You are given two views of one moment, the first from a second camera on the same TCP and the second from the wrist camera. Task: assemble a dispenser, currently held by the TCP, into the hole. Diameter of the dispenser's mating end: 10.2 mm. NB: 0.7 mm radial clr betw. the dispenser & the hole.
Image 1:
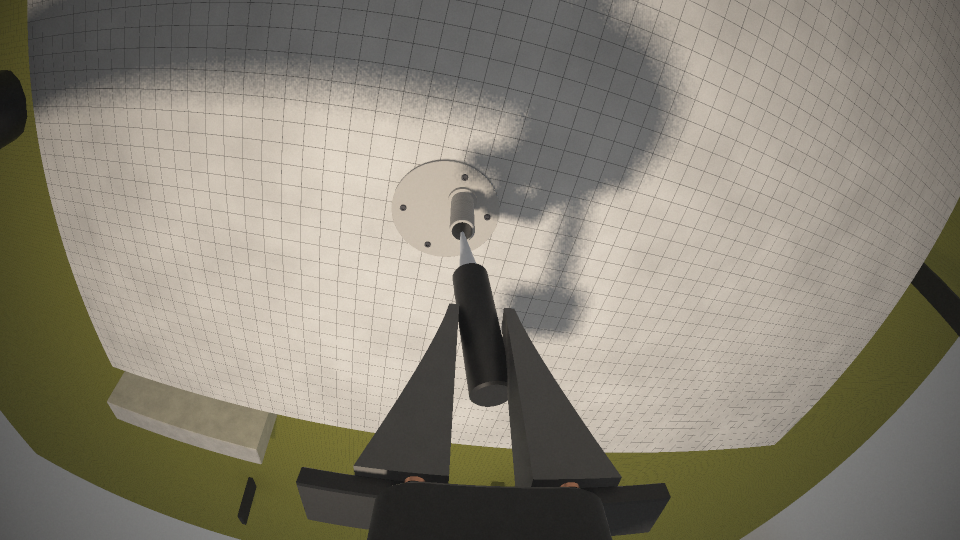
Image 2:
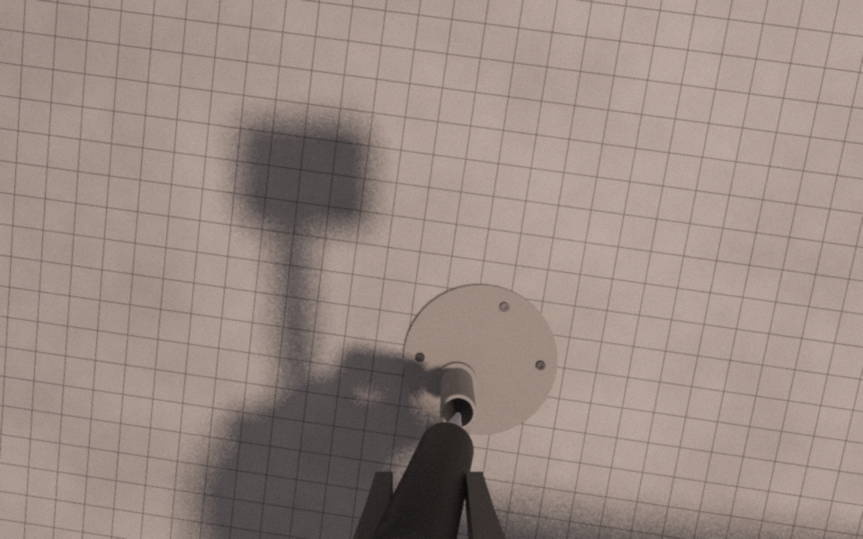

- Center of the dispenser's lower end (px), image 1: (462, 233)
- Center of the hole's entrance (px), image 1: (462, 231)
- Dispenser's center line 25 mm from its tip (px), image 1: (467, 261)
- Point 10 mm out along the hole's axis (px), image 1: (462, 240)
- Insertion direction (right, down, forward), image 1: [-0.03, -0.58, 0.81]
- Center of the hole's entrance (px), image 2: (458, 412)
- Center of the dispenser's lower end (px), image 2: (458, 415)
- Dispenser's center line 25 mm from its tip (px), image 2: (450, 436)
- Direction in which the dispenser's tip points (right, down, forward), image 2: [0.15, -0.03, 0.99]
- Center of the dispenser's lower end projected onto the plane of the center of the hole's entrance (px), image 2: (458, 412)
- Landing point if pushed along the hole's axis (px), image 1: (462, 231)
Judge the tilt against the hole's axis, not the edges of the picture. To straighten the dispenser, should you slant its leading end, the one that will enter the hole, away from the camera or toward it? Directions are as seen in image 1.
away
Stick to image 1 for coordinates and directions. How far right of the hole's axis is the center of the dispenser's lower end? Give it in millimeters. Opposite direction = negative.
0.0
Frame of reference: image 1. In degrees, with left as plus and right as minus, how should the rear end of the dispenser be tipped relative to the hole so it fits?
+6°
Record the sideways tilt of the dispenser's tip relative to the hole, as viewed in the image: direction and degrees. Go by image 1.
Left, 6°
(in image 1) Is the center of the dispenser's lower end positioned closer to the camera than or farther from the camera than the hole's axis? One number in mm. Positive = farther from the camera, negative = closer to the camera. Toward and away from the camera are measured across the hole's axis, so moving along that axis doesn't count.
-0.1
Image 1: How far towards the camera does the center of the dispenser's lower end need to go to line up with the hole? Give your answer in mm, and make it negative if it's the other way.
-0.1
